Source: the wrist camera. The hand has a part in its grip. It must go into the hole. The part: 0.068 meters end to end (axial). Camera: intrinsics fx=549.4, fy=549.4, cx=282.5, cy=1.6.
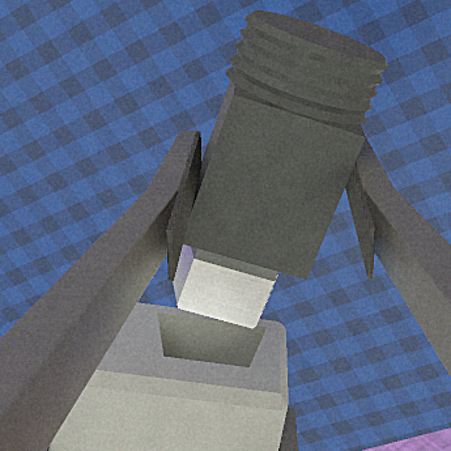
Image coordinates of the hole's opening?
[209, 339]
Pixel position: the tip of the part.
[217, 302]
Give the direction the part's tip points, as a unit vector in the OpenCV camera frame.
[-0.34, 0.92, 0.18]
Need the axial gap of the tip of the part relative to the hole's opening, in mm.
17
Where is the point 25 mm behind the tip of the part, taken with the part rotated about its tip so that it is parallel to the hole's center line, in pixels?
[233, 206]
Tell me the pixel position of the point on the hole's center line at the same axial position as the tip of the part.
[219, 280]
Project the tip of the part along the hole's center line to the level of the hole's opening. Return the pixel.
[206, 364]
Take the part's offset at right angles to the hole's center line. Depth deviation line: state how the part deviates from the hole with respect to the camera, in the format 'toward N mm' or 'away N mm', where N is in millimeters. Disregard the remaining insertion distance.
toward 7 mm
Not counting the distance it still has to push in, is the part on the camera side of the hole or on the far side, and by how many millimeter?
On the camera side, 7 mm.
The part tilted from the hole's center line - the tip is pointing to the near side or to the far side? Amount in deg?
0 deg
